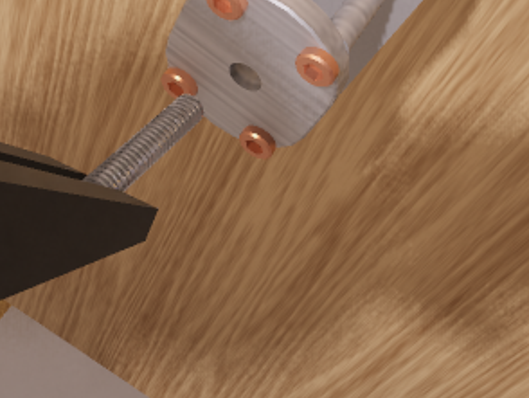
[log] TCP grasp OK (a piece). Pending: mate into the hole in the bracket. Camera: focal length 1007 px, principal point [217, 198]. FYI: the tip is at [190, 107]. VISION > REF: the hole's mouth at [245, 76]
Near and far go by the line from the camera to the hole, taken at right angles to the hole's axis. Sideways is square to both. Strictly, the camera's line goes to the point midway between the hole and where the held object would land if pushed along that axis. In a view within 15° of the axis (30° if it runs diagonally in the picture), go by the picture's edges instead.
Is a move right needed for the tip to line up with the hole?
yes
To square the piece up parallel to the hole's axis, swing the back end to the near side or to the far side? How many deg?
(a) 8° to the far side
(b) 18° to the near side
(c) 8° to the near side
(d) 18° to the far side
d
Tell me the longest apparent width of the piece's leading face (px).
32 px
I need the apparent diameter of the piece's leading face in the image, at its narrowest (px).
24 px
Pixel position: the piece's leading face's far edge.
[182, 117]
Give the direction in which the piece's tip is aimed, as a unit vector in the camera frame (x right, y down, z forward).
[0.48, -0.51, 0.72]
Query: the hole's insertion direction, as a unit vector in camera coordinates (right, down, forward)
[0.52, -0.72, 0.46]
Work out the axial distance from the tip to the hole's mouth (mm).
11.2 mm
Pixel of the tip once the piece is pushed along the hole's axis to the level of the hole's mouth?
[228, 59]
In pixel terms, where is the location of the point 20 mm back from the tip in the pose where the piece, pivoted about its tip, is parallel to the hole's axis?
[115, 204]
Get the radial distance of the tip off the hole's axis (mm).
3.9 mm
